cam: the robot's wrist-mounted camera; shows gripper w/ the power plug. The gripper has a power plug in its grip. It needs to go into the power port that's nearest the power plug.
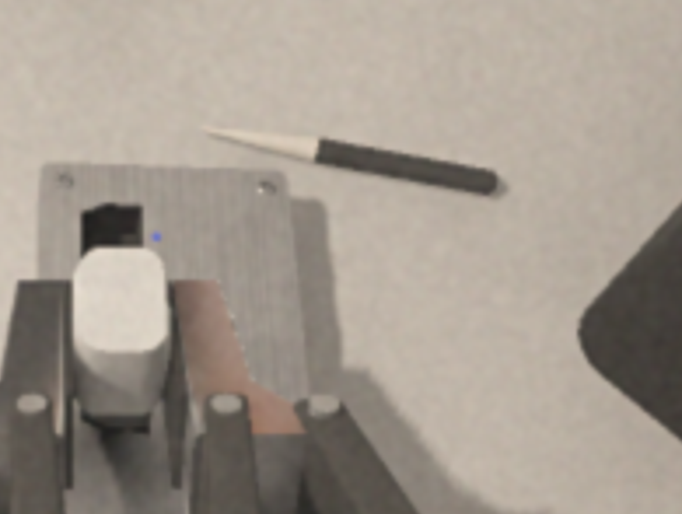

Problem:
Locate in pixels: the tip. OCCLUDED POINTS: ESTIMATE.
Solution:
[114, 388]
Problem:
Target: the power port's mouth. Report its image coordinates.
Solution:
[114, 395]
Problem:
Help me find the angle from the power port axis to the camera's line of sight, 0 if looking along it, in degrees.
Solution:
22 degrees
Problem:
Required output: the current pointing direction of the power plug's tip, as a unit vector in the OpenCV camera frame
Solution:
[0.00, 0.48, 0.88]
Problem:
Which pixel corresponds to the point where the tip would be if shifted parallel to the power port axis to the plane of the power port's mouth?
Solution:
[109, 407]
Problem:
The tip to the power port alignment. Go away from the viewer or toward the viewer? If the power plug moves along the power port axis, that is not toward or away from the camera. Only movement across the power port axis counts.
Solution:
away
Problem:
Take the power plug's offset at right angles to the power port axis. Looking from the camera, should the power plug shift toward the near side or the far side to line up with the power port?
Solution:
Far side
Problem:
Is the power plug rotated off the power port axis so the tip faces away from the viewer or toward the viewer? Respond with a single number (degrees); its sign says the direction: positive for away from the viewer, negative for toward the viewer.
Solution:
-1
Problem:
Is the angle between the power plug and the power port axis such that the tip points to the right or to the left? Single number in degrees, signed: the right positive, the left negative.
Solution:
4
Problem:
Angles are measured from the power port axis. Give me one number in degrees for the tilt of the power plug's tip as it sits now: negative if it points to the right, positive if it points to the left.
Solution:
-4°
